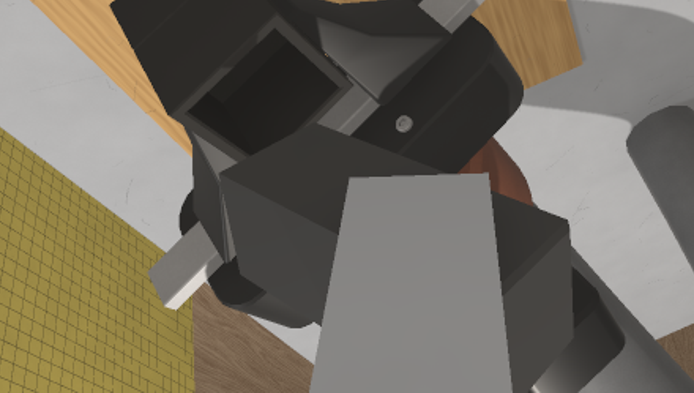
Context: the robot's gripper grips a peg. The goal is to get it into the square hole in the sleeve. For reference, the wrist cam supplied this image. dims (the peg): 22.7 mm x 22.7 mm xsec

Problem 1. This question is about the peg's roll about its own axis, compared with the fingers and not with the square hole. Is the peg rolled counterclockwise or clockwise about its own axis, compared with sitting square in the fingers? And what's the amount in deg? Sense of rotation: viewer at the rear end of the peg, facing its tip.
0°
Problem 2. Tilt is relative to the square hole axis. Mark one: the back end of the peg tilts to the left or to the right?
right
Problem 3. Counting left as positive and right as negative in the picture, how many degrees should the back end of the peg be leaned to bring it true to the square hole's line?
20°
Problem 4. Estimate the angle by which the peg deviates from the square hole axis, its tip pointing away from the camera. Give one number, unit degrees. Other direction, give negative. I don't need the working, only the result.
+5
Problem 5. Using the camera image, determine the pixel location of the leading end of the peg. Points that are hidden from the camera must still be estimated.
(275, 194)
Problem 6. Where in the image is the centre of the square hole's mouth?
(269, 99)
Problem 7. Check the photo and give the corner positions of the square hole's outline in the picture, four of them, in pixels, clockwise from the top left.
(187, 113), (275, 29), (340, 88), (262, 165)
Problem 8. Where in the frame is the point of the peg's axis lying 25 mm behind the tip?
(360, 237)
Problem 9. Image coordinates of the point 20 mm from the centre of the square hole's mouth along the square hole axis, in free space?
(304, 147)
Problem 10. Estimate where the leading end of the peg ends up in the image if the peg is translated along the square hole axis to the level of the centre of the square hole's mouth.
(230, 124)
